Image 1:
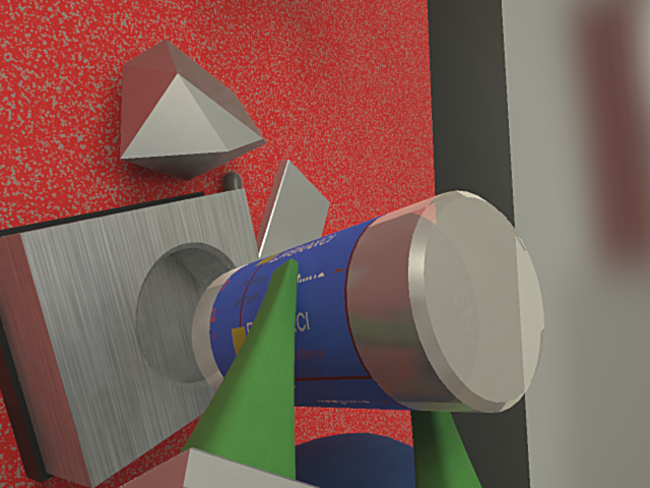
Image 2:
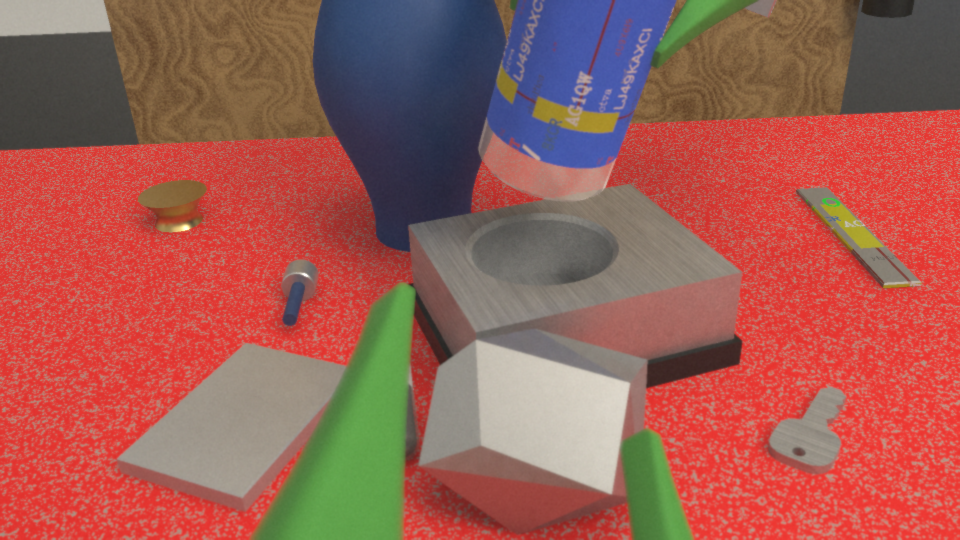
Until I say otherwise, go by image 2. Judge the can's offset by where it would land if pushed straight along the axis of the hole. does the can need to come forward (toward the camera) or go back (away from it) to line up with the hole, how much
forward, 6.9 mm

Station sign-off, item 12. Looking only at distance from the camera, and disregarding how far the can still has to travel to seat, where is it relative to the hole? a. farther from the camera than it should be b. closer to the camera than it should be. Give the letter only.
a

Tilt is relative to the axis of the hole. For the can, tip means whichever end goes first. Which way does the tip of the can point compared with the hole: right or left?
Left

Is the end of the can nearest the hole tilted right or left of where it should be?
left

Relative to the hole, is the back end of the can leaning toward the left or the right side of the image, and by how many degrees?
Toward the right side, 16 degrees

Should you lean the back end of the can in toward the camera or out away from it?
away

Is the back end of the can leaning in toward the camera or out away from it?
toward
